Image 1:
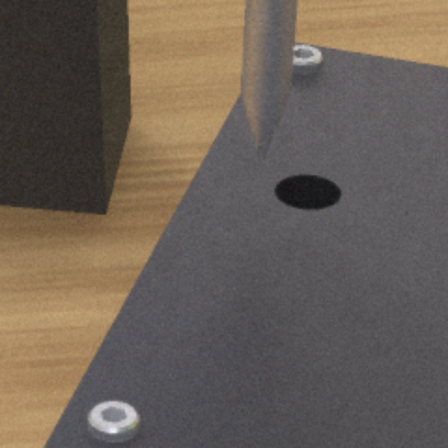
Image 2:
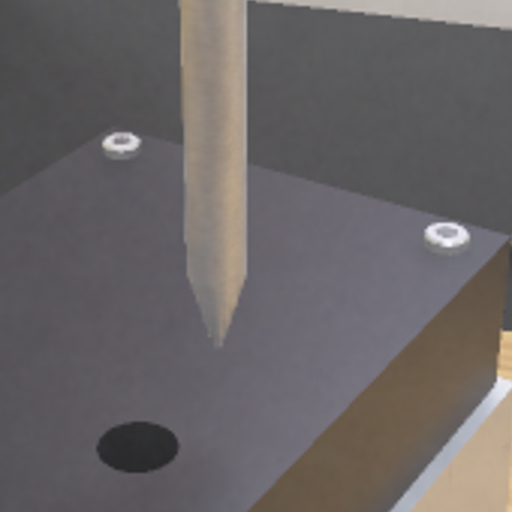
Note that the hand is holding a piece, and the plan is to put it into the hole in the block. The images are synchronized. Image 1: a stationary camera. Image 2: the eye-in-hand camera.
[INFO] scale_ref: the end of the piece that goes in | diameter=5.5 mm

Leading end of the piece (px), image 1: (261, 156)
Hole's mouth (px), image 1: (307, 192)
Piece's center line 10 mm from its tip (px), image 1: (266, 74)
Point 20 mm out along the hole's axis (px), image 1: (320, 34)
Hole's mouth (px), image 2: (137, 446)
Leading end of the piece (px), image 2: (217, 345)
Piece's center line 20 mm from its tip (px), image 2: (215, 153)
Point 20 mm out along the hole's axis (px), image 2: (128, 263)
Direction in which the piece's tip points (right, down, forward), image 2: [0.05, 0.87, 0.50]
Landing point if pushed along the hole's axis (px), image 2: (218, 417)
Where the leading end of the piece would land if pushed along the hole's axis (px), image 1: (257, 221)

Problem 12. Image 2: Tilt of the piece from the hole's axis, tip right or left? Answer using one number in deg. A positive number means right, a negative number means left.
0

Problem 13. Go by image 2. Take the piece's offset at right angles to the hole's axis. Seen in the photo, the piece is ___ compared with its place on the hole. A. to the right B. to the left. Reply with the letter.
A

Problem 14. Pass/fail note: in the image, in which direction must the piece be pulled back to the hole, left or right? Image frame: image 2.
Left

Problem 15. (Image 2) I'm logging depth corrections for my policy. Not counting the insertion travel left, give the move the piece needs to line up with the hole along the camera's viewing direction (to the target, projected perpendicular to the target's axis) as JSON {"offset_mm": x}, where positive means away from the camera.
{"offset_mm": -4.1}

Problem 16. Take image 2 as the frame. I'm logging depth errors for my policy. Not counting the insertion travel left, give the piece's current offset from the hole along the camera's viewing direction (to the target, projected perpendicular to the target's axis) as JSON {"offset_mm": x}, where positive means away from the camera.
{"offset_mm": 4.1}

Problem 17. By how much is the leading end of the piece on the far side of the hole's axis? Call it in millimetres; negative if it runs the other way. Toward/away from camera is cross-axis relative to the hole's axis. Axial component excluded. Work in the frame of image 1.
-6.9

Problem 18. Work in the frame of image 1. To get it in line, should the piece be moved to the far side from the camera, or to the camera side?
To the far side from the camera, 6.9 mm.
